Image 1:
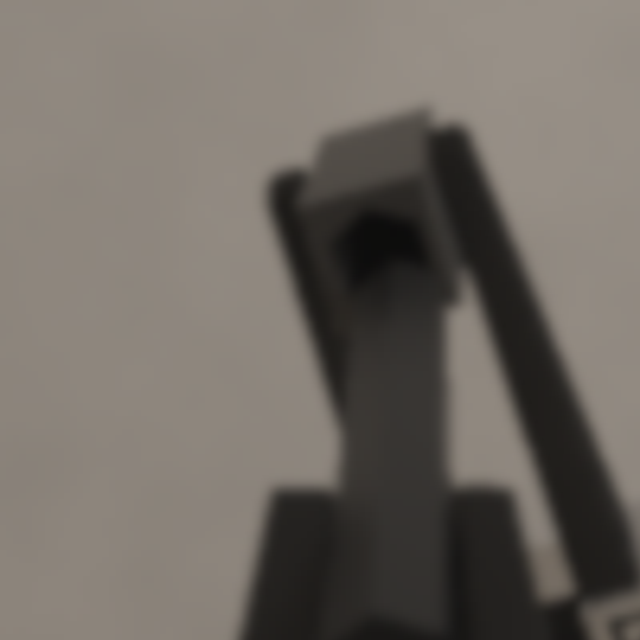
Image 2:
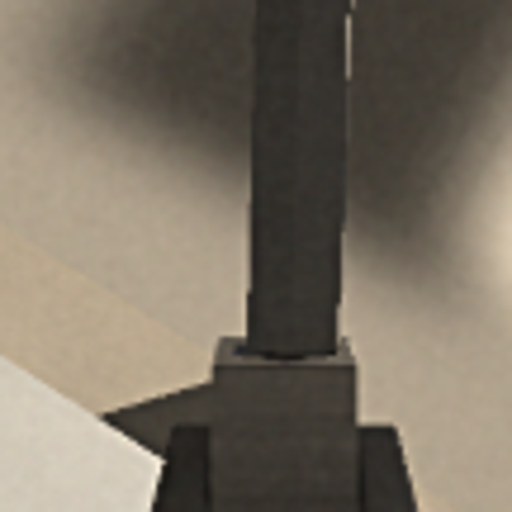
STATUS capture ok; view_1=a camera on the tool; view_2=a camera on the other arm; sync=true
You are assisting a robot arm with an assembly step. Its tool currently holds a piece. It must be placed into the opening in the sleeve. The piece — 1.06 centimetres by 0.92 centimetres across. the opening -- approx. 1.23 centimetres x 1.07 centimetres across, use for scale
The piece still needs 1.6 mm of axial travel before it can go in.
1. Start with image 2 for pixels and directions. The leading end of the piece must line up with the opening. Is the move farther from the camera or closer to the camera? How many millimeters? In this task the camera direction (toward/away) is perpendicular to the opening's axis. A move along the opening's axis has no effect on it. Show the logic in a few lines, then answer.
Image 2: leading end at (294, 344), opening at (284, 349)
Image 1: leading end at (402, 303), opening at (380, 257)
Let g be the gap along the axis, d the offset away from image 2's camera, and s the offset to the right in image 2
s ≈ 1.0 mm
In image 2 it looks 0.6 mm out along the axis: 0.98 g + 0.19 d = 0.6
In image 1 it looks 4.7 mm out along the axis: 0.29 g - 0.86 d - 0.42 s = 4.7
Solving: g = 1.7 mm, d = -5.4 mm
So: farther, 5.4 mm

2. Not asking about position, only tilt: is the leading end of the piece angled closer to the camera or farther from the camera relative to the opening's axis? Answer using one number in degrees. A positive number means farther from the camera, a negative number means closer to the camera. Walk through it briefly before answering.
If it were straight, the piece would be seen about 79° from end-on
It's seen about 79° from end-on
Its tail end leans 79 - 79 = 0°
So: 0

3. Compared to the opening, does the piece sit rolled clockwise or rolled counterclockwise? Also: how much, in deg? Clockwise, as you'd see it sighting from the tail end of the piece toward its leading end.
clockwise, 5°
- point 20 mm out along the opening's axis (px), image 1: (370, 314)
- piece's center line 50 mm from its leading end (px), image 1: (395, 479)
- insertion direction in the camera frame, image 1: [0.08, -0.29, 0.95]
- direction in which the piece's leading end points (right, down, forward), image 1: [0.05, -0.28, 0.96]
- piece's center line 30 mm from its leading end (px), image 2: (303, 45)
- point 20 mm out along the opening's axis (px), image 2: (284, 159)
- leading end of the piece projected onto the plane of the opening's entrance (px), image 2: (294, 360)
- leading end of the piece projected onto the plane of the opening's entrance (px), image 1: (402, 299)

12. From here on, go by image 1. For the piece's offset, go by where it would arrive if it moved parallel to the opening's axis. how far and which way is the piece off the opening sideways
3.1 mm right

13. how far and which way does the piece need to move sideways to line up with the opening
3.1 mm left
